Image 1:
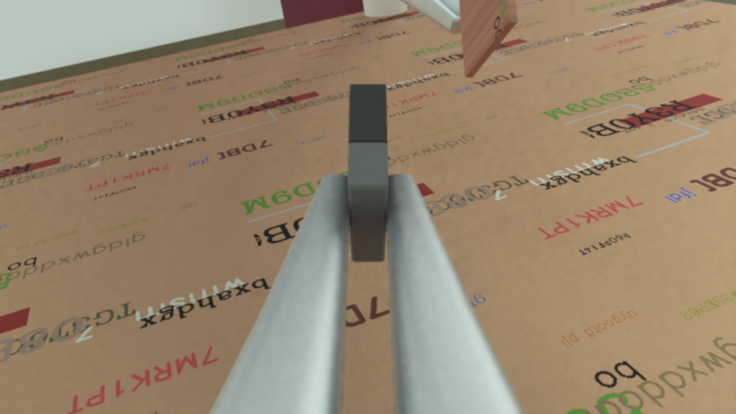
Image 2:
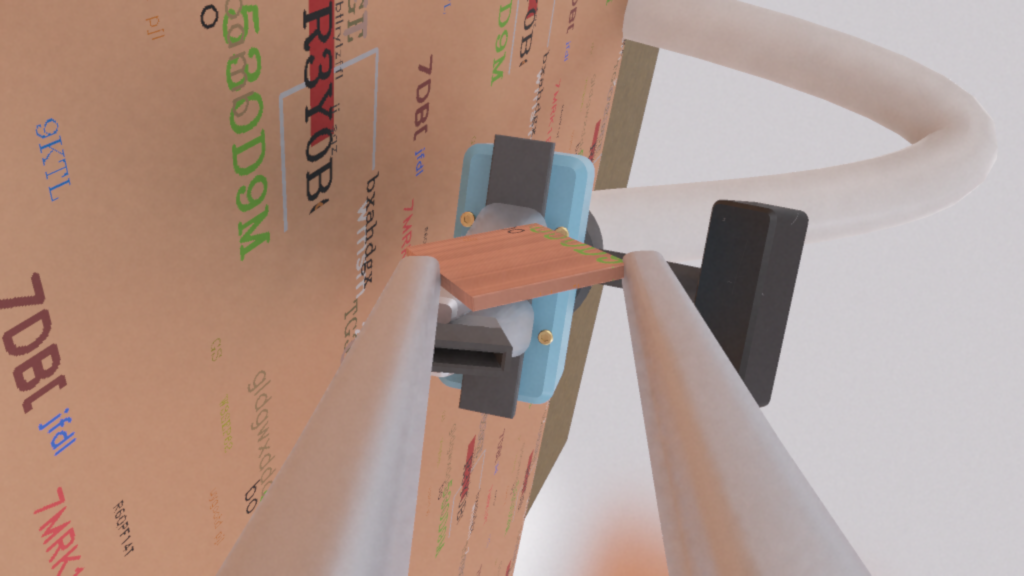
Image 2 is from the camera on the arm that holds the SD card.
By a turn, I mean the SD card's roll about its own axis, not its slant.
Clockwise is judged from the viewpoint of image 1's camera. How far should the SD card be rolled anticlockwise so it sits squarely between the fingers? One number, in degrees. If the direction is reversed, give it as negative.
3.6
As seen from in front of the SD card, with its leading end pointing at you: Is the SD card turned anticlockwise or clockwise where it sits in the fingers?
clockwise
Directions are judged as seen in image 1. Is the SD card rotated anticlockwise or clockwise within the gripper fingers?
clockwise
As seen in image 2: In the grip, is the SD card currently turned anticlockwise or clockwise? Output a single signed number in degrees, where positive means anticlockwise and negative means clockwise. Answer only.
3.6
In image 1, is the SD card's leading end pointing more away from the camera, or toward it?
toward
